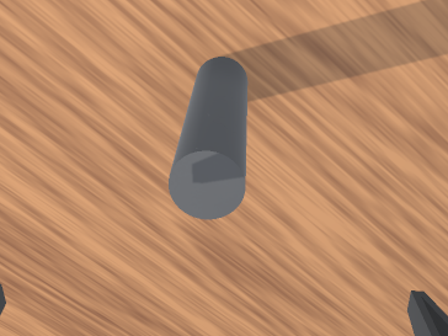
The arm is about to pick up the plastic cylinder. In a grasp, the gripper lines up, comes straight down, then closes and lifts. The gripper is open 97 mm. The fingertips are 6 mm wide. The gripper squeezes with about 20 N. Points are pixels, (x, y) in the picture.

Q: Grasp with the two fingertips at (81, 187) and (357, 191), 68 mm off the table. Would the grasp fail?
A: Yes
